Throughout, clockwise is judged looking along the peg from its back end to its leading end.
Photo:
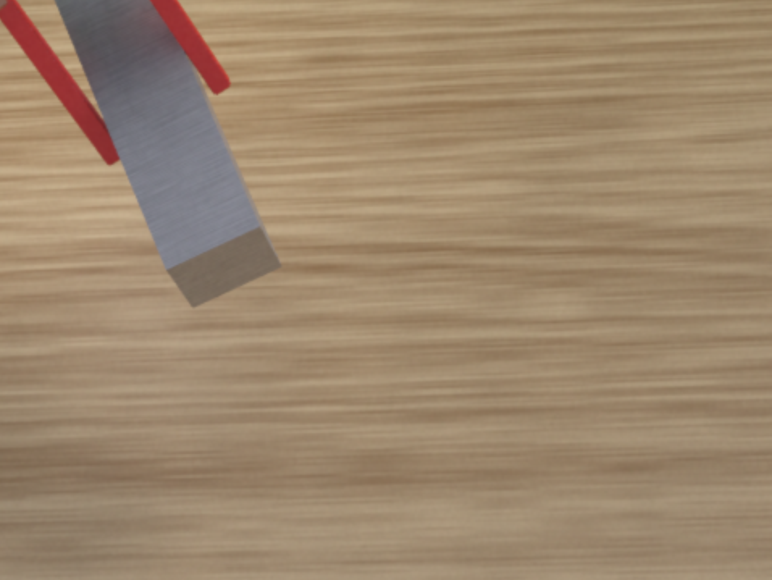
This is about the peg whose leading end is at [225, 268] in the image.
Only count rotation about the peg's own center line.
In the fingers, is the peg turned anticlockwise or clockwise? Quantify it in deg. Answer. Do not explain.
7° anticlockwise
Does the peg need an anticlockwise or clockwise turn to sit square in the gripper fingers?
Clockwise
